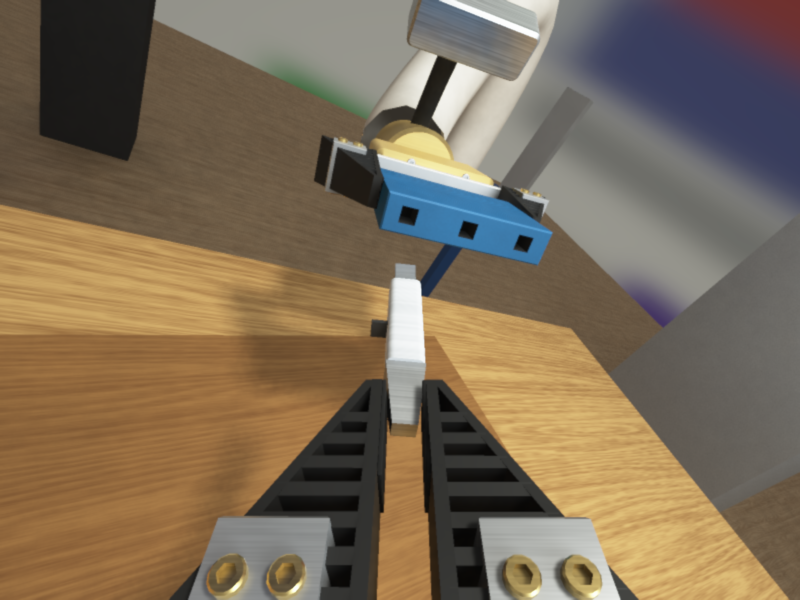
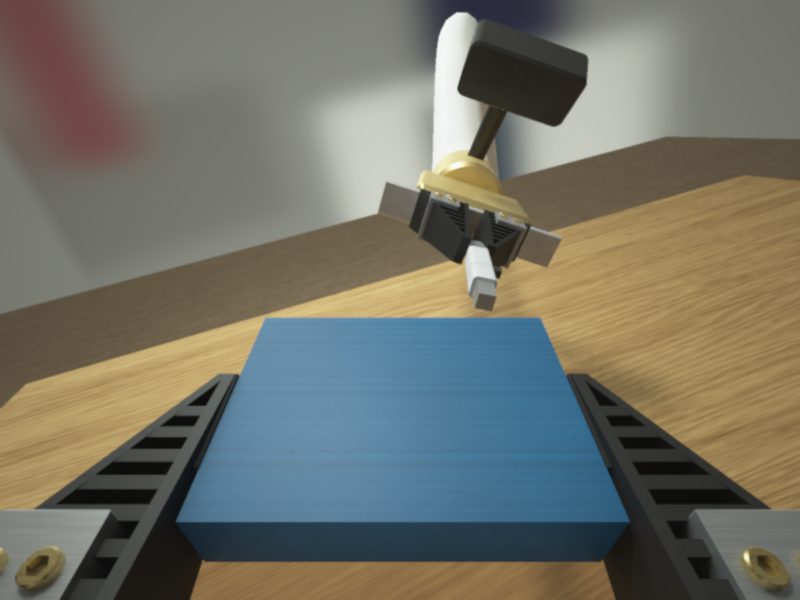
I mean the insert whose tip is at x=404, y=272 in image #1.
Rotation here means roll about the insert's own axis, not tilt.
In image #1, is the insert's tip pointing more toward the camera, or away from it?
Away
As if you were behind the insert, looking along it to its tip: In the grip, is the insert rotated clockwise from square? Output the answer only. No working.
Yes
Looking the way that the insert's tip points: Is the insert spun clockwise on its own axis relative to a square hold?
Yes
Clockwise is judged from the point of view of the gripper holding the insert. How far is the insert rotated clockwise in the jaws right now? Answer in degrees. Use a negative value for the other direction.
+7
